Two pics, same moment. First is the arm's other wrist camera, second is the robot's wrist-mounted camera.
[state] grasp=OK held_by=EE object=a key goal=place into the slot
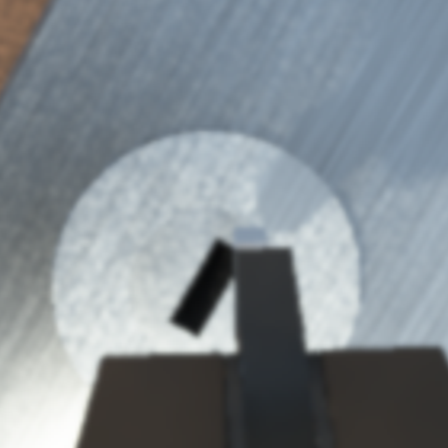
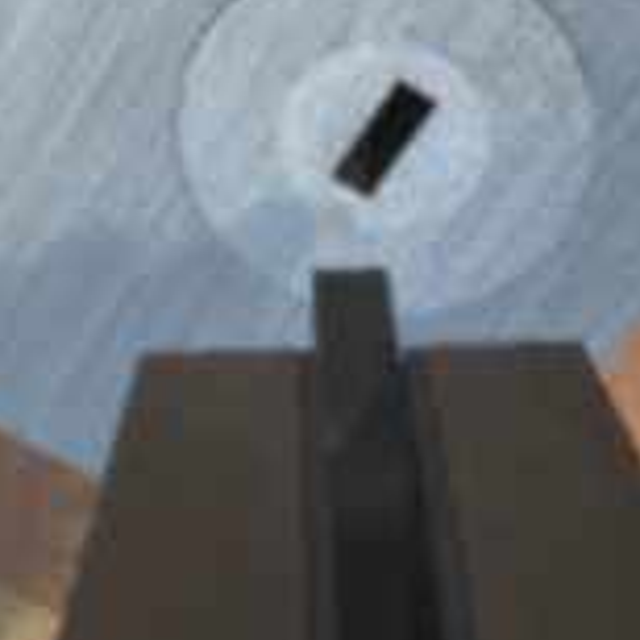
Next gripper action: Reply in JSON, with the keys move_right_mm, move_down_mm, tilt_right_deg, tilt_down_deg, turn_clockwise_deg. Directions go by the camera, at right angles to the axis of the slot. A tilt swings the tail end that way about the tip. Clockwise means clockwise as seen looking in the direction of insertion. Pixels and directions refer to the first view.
{"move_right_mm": -2.9, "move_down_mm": 5.1, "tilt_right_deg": 6, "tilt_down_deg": -11, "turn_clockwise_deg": 32}
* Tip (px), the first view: (248, 240)
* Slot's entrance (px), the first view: (207, 288)
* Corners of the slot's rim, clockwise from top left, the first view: (216, 236), (248, 254), (198, 339), (166, 321)
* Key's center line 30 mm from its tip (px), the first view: (262, 389)
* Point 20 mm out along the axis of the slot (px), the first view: (236, 336)
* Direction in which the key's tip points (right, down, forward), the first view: [0.02, -0.46, 0.89]
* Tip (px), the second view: (332, 245)
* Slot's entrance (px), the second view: (383, 140)
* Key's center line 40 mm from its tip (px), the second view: (357, 537)
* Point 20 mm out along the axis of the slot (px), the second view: (364, 302)
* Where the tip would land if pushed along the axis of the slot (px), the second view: (338, 204)
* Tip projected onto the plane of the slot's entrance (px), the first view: (240, 230)
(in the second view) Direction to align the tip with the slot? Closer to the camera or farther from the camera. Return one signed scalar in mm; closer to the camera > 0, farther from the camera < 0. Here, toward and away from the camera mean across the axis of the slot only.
5.3
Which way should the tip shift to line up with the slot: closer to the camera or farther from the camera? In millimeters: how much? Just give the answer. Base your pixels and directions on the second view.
Closer, 5.3 mm
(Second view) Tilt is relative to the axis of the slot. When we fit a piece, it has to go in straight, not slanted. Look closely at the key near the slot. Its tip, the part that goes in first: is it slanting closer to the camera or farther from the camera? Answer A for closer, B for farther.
B
